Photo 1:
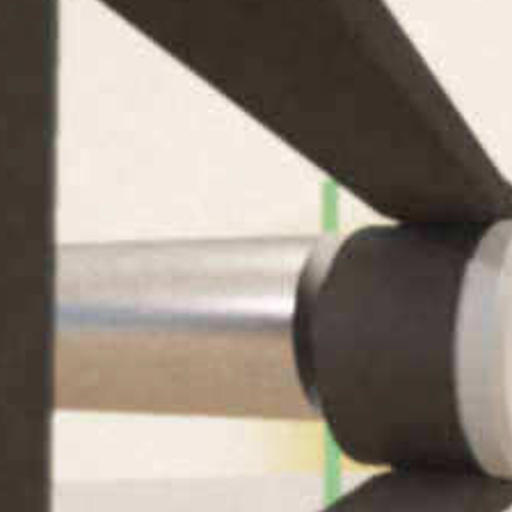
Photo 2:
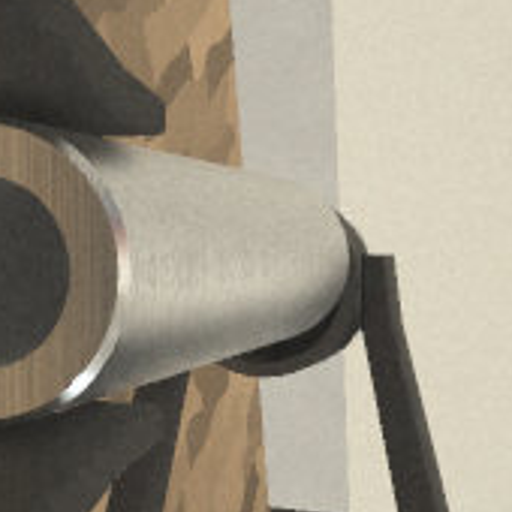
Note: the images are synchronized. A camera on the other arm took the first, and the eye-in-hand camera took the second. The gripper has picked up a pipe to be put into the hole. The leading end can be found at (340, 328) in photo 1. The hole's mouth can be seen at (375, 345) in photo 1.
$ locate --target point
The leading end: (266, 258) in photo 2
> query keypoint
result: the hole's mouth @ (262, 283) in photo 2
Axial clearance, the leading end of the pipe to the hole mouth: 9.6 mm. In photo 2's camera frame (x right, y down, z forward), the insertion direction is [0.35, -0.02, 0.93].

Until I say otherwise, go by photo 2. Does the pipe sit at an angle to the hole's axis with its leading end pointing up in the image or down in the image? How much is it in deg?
Up, 1 deg

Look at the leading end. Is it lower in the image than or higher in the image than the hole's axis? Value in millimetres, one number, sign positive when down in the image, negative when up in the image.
-5.2

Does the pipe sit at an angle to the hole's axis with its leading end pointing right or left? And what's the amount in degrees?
Right, 1 deg

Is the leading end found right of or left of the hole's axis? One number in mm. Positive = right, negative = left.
3.0

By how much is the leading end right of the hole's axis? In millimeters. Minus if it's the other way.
3.0
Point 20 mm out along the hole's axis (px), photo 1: (274, 343)
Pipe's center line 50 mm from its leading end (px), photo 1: (113, 327)
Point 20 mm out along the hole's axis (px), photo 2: (240, 284)
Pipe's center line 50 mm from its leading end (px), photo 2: (200, 261)
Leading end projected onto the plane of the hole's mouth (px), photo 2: (276, 259)
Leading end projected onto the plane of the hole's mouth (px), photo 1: (388, 329)
